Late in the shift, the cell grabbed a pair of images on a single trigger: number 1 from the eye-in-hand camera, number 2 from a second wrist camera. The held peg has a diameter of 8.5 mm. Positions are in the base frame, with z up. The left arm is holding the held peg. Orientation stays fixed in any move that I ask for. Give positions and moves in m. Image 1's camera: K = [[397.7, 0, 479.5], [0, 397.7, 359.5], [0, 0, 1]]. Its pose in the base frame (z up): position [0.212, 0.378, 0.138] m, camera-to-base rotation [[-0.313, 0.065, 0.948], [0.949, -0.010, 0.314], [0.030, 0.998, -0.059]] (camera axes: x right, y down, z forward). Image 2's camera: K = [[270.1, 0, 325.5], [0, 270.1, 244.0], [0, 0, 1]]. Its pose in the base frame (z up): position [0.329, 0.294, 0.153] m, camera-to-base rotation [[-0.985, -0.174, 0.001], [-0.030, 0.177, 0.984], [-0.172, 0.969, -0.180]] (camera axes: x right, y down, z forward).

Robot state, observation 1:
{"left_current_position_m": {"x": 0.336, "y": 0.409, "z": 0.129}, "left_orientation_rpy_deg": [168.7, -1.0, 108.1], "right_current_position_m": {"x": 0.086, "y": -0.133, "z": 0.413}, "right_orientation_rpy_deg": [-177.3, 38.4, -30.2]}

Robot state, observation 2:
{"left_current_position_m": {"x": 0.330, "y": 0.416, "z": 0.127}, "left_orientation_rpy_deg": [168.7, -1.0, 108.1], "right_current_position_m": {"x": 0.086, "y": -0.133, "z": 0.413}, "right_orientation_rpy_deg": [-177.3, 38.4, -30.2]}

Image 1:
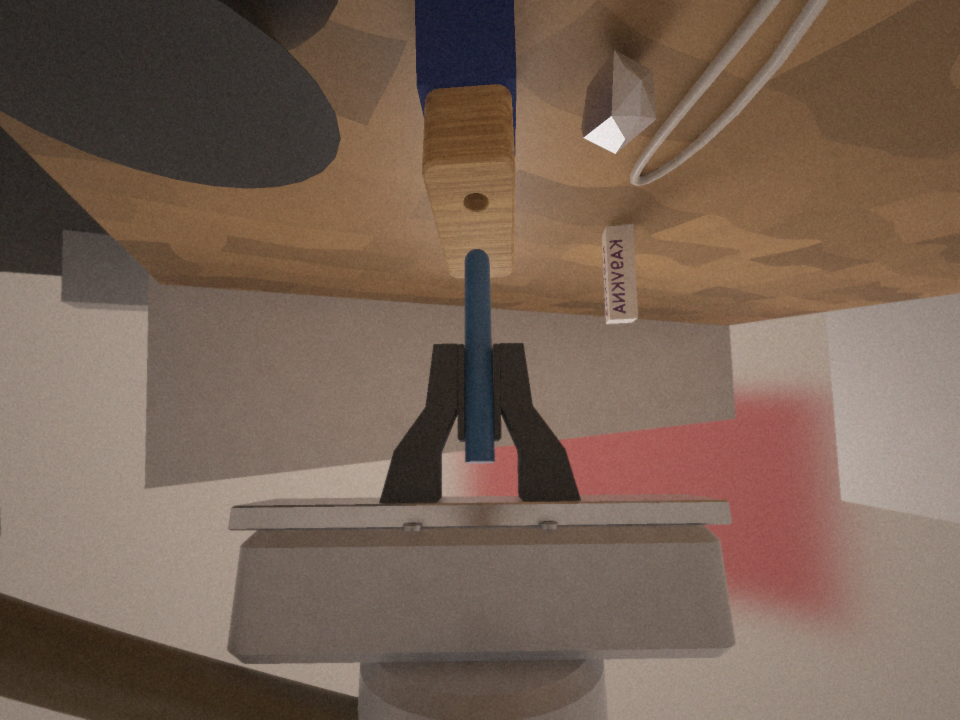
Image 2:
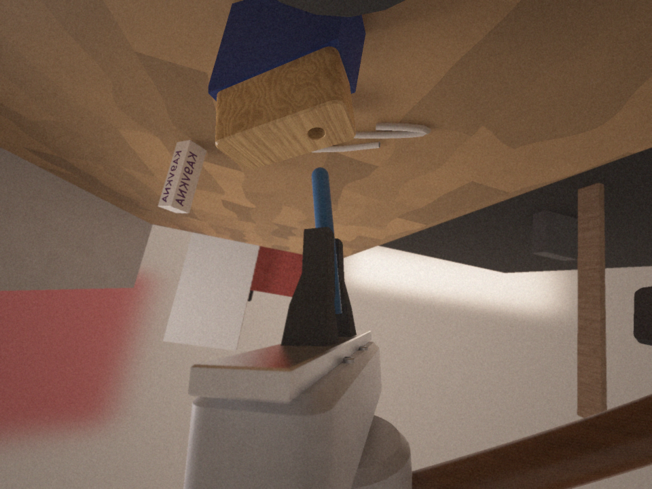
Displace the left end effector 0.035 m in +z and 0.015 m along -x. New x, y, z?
{"x": 0.315, "y": 0.416, "z": 0.162}
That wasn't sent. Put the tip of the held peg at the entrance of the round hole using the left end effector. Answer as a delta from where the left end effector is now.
{"x": 0.005, "y": 0.002, "z": -0.019}
